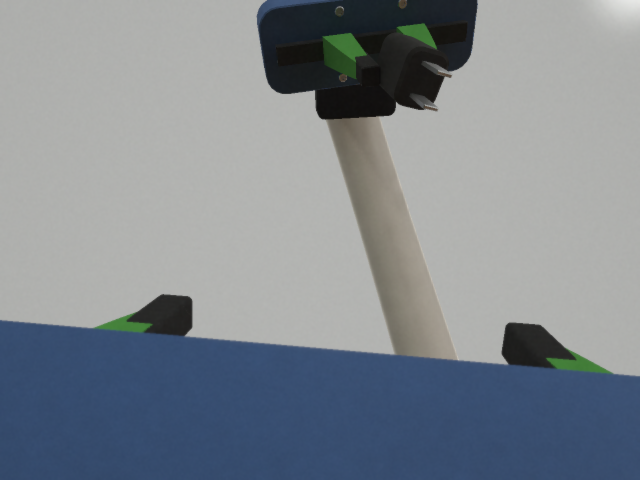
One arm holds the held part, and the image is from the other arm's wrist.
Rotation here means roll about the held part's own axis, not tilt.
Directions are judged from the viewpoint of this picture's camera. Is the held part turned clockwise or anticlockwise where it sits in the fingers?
Clockwise
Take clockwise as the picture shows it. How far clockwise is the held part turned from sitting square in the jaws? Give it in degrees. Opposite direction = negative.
21
